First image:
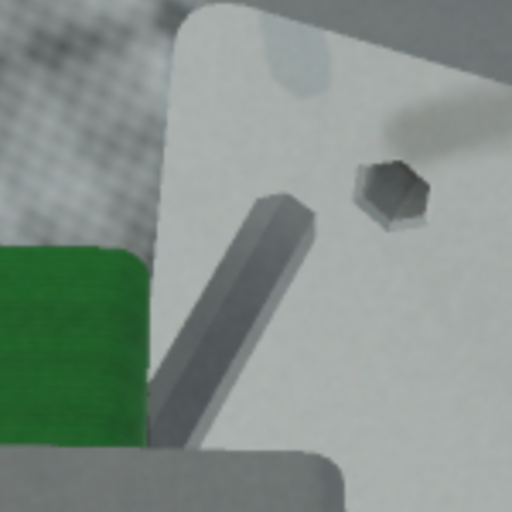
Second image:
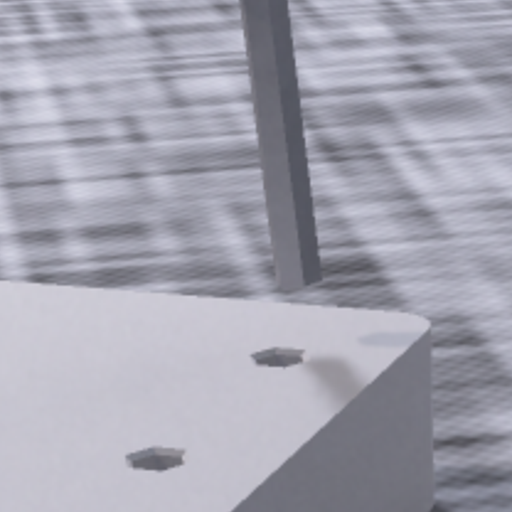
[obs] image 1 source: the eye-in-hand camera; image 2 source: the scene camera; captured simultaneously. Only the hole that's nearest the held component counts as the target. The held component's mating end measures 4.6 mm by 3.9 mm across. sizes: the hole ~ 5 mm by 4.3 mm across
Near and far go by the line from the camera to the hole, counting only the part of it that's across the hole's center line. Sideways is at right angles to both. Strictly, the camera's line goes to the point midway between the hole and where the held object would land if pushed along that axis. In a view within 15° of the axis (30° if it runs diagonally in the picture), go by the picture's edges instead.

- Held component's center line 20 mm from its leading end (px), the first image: [167, 427]
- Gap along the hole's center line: 5.6 mm
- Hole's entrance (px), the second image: [279, 357]
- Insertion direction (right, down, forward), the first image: [0.42, -0.63, 0.66]
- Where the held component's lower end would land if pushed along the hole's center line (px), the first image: [319, 169]
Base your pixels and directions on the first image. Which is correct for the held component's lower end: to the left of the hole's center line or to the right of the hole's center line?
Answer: Left
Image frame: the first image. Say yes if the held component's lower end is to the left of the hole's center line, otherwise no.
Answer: Yes
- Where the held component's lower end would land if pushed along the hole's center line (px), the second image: [301, 340]
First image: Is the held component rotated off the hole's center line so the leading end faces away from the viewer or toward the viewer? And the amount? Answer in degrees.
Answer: Toward, 4.0°
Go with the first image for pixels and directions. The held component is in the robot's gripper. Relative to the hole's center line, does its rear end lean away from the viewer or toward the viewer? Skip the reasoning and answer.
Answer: Away
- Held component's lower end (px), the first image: [287, 216]
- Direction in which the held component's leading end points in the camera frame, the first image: [0.40, -0.69, 0.60]
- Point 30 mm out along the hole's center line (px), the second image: [265, 33]
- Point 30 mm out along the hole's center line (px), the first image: [213, 482]
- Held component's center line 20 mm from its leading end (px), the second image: [272, 72]
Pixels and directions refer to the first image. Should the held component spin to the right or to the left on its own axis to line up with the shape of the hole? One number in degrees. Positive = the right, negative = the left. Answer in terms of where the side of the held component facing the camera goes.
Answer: +3.9
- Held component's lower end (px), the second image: [299, 283]
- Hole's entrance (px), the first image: [393, 194]
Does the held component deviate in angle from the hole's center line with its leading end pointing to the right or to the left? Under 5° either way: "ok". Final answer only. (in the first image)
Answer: ok
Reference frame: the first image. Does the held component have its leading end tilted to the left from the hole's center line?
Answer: Yes
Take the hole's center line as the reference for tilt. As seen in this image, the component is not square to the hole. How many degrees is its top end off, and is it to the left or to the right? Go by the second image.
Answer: 4.8 degrees, to the left
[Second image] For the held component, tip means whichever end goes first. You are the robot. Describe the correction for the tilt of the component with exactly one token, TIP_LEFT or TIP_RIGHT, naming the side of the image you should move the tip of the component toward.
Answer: TIP_LEFT
